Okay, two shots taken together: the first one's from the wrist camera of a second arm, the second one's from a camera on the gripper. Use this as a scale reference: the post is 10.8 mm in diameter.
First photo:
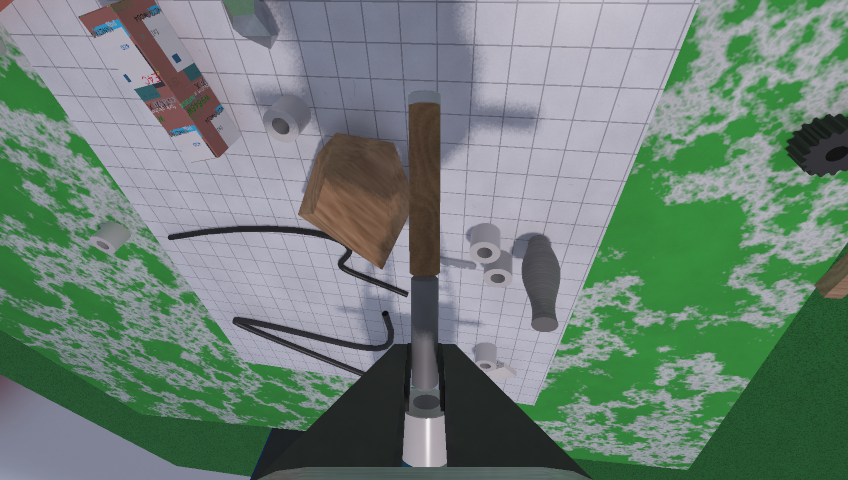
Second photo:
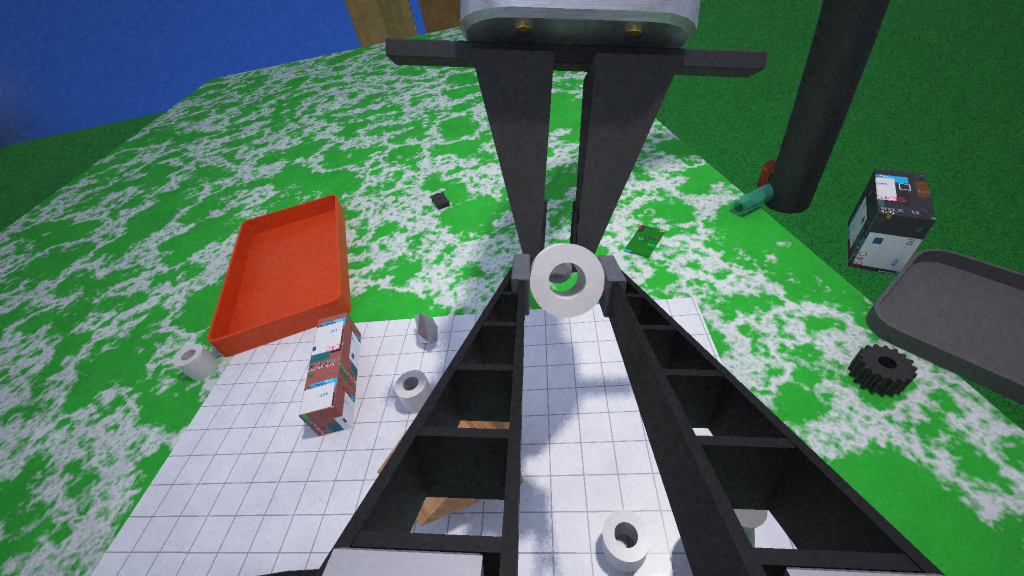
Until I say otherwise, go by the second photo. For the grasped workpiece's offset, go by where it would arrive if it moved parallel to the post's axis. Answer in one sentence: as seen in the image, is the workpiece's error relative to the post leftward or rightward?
Its error is rightward.

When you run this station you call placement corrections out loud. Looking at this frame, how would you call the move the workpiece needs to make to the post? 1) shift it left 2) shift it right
1

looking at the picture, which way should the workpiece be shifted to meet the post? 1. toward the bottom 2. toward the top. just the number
2

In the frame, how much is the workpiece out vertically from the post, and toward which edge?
1.6 mm, toward the bottom edge
